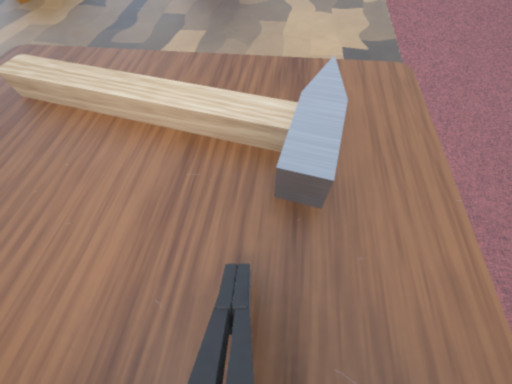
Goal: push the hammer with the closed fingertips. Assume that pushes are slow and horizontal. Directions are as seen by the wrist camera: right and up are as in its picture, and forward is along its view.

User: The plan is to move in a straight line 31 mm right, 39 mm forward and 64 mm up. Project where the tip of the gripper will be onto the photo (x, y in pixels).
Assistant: (295, 144)

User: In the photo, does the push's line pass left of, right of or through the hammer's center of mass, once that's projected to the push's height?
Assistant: Right of it

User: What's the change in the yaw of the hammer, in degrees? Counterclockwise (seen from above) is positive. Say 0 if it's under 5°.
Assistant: 12

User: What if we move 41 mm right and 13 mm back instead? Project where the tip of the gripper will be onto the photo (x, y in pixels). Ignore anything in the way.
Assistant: (343, 287)

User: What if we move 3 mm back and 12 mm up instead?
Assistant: (237, 248)

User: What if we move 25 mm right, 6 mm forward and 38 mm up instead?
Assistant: (295, 187)

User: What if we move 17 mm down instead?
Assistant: (238, 314)
